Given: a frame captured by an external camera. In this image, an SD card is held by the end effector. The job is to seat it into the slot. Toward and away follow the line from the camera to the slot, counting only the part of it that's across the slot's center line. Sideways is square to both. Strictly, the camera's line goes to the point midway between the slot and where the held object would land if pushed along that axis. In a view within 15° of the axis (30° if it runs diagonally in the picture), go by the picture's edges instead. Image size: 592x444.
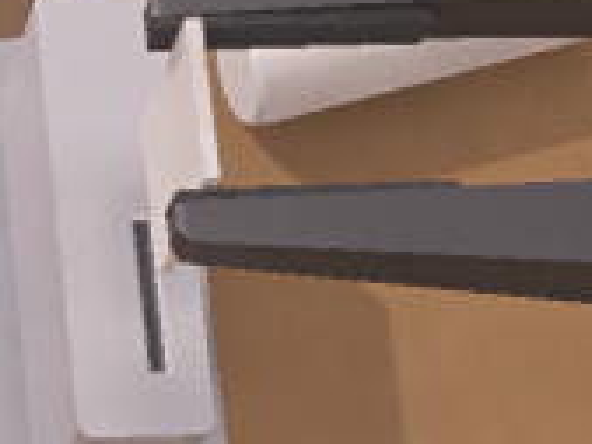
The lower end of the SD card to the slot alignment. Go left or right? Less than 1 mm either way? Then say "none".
right

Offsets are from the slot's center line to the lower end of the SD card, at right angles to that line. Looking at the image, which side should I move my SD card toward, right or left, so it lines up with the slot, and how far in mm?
Right, 5.2 mm

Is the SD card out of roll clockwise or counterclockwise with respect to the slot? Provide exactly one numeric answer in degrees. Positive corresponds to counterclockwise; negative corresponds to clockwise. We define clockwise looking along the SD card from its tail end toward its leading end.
0

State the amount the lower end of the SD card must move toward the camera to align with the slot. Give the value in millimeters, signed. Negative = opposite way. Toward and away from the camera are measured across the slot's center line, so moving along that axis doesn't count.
9.0

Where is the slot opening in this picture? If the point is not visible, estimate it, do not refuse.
(150, 294)

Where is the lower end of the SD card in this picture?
(155, 199)

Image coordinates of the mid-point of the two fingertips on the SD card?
(159, 119)

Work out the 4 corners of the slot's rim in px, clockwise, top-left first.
(133, 218), (150, 218), (167, 371), (150, 371)

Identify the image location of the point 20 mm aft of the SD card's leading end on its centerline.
(184, 137)

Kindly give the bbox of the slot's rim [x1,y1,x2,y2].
[133, 218, 167, 371]

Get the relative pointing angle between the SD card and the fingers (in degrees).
90

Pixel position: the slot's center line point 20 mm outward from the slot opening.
(178, 238)

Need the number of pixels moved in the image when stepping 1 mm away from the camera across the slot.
6.2

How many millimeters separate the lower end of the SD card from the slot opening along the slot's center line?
10.6 mm
